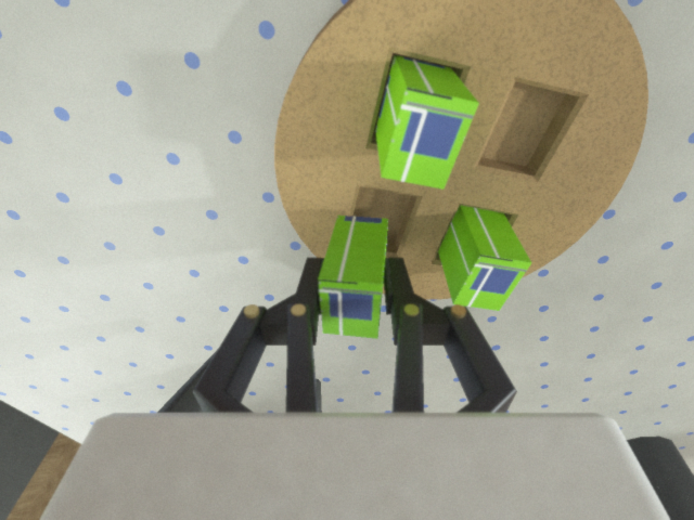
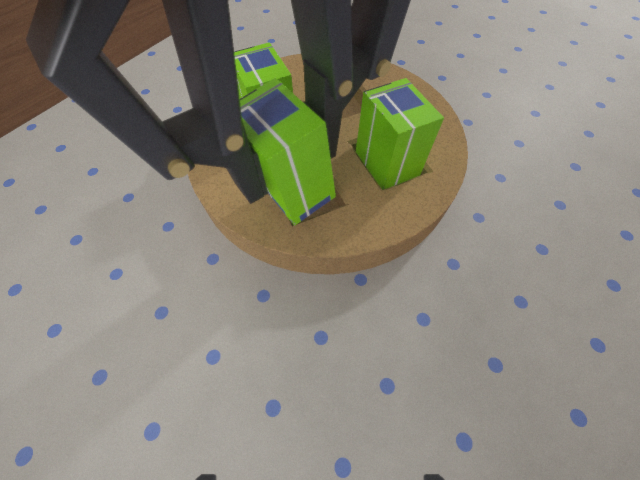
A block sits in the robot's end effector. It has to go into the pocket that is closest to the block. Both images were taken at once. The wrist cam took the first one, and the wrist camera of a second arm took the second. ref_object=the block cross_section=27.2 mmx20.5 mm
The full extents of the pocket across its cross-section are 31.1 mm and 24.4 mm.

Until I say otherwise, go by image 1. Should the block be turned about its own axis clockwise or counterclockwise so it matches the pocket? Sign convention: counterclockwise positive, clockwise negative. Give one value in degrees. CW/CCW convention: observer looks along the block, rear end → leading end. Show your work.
Across its leading end, its midline runs from x=338, y=241 to x=386, y=245
Matched to the pocket, that would run from x=339, y=238 to x=385, y=249
So it's rolled about 12° counterclockwise
Answer: -12
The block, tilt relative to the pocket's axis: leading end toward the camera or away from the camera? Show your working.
Leading end at x=362, y=243
30 mm back along its center line: x=353, y=292
If it were straight, that would be at x=363, y=294
The difference has a component of 1.8 px toward the camera
At about 1.94 px/mm, that's 1.8 / 1.94 = 0.9 mm
Its rear end leans asin(0.9 / 30) = 2° that way, so its leading end points away from the camera
Answer: away
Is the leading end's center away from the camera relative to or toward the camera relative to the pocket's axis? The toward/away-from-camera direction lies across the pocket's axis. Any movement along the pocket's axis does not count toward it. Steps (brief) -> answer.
Image 1: leading end at x=362, y=243, pocket at x=379, y=224
Image 2: leading end at x=296, y=189, pocket at x=306, y=186
Let g be the gap along the axis, d the offset away from image 1's camera, and s the offset to the right in image 1
s ≈ -8.0 mm
In image 1 it looks 7.5 mm out along the axis: 0.57 g + 0.82 d + 0.04 s = 7.5
In image 2 it looks -1.2 mm out along the axis: 0.62 g - 0.63 d + 0.46 s = -1.2
Solving: g = 8.0 mm, d = 4.0 mm
Answer: away
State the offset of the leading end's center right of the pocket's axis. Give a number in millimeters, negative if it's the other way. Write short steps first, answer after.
Leading end at x=362, y=243, pocket at x=379, y=224
Gap along the axis ≈ 7.9 mm
Pushed straight in, it lands at x=362, y=232
Its miss has a component of 18.2 px left
Scale that way ≈ 2.27 px/mm
Offset = 18.2 / 2.27 = 8.0 mm
Answer: -8.0
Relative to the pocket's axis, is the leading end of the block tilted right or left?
right
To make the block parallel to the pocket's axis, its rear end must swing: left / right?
right
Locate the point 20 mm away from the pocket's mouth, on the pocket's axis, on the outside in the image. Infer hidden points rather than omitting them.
x=382, y=253
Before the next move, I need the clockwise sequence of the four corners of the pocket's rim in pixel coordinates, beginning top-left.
x=360, y=188, x=417, y=199, x=396, y=255, x=345, y=247
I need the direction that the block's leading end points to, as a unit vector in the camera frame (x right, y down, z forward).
[0.13, -0.62, 0.78]
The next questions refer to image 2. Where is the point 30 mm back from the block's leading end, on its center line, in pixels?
x=278, y=137
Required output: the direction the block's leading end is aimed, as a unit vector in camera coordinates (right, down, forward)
[0.12, 0.42, 0.90]
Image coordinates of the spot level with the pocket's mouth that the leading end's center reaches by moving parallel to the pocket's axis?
x=297, y=200
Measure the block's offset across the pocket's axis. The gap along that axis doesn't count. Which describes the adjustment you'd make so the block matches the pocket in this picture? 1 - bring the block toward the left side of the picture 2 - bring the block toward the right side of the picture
2
